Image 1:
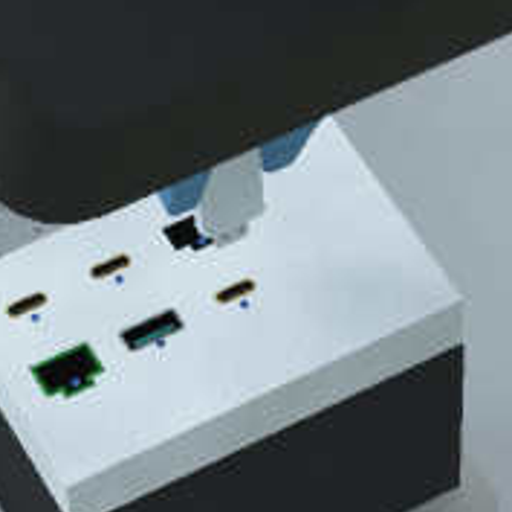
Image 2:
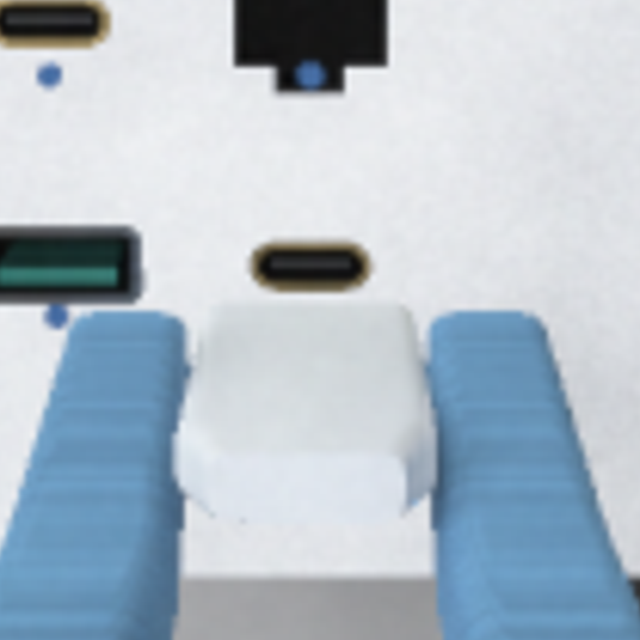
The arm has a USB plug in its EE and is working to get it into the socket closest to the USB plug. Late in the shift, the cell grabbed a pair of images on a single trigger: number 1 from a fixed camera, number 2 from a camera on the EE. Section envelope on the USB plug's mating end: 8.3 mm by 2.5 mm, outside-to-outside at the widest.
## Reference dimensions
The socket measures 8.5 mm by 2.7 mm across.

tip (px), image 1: (231, 238)
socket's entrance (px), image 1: (235, 291)
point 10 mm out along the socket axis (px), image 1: (233, 263)
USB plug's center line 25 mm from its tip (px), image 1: (225, 165)
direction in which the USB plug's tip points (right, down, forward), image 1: [0.01, 0.54, 0.84]
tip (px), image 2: (310, 316)
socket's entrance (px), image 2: (310, 266)
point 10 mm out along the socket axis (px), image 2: (310, 291)
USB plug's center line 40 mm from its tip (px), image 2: (306, 469)
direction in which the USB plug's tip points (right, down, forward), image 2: [0.01, -0.28, 0.96]
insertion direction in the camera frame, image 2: [0.00, -0.28, 0.96]
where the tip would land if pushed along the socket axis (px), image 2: (310, 266)
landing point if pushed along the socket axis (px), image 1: (235, 291)

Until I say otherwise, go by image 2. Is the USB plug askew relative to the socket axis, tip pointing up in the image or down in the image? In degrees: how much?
0°

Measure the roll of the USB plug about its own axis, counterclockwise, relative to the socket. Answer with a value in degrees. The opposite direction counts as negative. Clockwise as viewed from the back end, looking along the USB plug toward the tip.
0
